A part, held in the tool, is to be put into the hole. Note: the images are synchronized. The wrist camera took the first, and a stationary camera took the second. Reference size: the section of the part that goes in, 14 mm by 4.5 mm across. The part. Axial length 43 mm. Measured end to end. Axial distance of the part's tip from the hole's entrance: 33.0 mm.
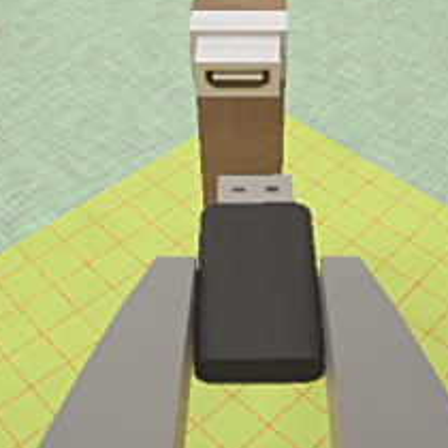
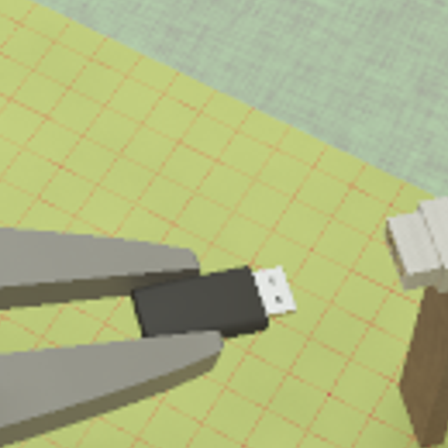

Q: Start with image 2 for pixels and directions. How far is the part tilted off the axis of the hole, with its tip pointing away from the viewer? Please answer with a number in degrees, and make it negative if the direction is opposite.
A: 2.7
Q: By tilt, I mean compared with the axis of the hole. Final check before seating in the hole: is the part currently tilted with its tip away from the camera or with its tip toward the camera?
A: It is tilted with its tip 2.7° away from the camera.
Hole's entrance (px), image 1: (237, 79)
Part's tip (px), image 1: (255, 183)
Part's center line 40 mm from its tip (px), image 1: (259, 353)
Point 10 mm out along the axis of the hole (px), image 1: (236, 106)
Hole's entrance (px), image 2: (395, 254)
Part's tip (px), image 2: (288, 291)
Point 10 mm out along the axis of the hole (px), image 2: (362, 261)
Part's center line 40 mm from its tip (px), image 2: (152, 319)
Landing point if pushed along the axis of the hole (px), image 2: (399, 268)
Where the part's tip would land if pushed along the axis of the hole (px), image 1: (255, 83)
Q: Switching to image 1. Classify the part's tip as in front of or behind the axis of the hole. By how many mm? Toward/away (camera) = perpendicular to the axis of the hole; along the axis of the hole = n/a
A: Behind, 1.0 mm
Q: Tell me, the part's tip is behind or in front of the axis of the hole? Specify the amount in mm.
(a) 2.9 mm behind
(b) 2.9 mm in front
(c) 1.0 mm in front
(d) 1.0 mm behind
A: d
